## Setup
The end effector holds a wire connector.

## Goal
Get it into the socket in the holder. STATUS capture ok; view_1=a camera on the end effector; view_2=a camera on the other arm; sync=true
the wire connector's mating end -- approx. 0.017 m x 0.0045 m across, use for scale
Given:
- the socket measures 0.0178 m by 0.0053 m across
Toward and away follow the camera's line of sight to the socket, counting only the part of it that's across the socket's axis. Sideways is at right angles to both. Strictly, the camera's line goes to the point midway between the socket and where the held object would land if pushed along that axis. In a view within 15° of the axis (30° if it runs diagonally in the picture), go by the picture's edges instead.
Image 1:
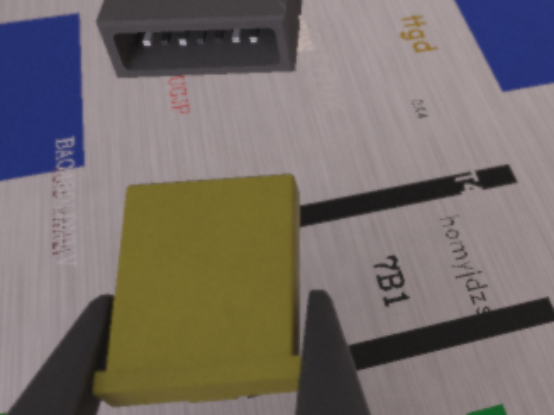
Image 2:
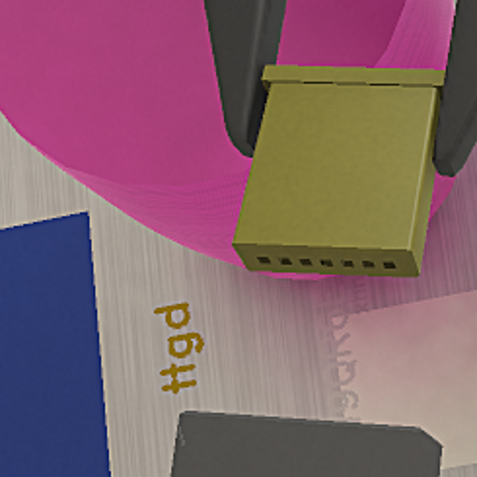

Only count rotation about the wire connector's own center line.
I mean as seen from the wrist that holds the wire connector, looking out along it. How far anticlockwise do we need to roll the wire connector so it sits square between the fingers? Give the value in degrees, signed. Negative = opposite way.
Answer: 0.8

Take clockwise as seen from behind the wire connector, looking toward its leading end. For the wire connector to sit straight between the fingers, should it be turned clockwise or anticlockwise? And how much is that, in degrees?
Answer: Anticlockwise, 0.8°
